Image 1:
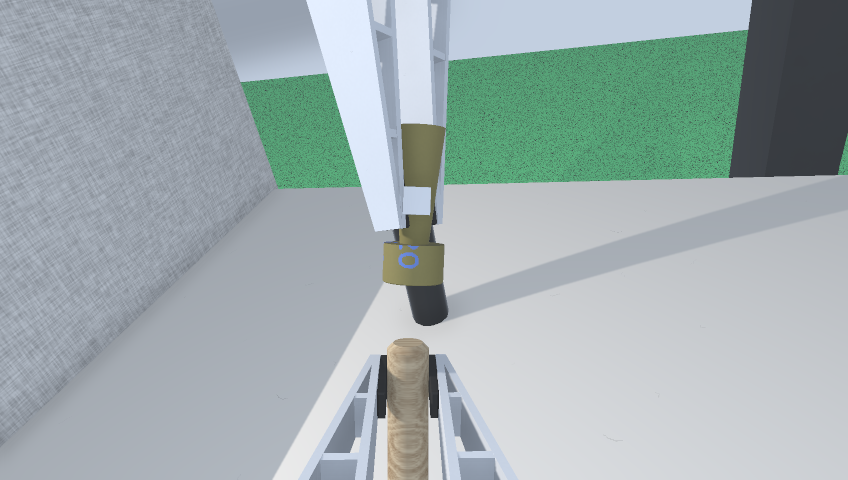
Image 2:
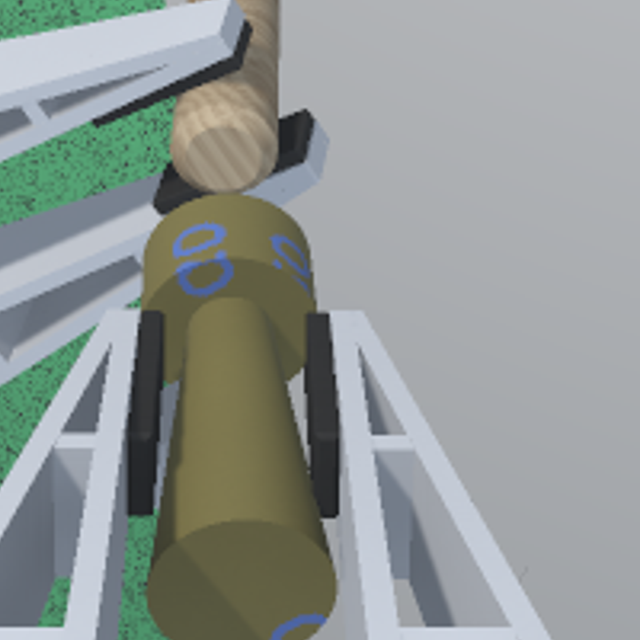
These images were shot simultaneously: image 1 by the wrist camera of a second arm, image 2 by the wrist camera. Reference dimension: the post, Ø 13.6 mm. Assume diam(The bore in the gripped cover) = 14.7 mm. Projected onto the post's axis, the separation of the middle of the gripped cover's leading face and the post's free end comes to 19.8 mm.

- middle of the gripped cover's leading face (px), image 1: [412, 281]
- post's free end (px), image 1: [407, 342]
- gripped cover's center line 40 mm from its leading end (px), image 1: [417, 155]
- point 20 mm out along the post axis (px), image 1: [407, 281]
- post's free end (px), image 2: [223, 159]
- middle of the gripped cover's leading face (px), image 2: [226, 262]
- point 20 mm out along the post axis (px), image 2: [216, 255]
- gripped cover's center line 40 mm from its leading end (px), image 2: [238, 521]
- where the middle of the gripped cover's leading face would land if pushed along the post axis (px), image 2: [232, 166]
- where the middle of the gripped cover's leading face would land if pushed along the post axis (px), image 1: [412, 341]
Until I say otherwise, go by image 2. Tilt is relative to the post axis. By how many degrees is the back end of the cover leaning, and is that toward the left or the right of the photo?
4°, toward the right.
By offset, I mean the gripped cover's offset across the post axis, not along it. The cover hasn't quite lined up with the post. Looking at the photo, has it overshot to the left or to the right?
It has overshot to the right.
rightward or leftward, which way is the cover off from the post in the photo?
rightward
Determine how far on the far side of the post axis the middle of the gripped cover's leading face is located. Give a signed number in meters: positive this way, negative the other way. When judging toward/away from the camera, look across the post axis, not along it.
0.001
